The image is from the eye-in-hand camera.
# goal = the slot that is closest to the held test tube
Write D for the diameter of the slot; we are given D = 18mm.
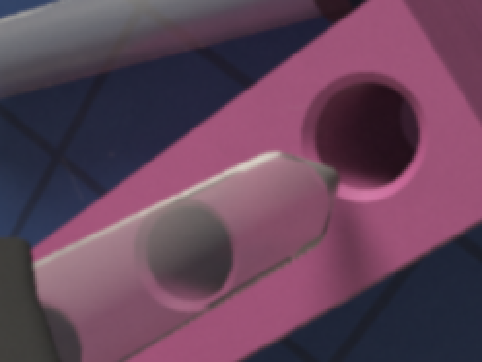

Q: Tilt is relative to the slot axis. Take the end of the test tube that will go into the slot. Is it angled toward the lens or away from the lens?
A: Toward the lens
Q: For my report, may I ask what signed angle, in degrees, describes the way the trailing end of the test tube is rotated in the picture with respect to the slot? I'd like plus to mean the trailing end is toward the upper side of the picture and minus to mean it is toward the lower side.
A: -5.9°
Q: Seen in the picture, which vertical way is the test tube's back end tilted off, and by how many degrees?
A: Down, 5.9°
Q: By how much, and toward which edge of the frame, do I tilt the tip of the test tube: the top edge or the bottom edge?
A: 5.9° toward the bottom edge
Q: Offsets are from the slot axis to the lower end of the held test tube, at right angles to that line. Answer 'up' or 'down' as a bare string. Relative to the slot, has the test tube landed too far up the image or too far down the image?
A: down
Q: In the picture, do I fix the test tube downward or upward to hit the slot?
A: Fix it upward in the picture.
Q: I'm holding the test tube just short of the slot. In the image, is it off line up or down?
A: down
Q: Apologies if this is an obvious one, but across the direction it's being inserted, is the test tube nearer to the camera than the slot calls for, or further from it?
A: further
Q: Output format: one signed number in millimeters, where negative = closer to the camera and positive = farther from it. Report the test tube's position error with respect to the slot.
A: 6.6
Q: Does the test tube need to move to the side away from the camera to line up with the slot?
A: No
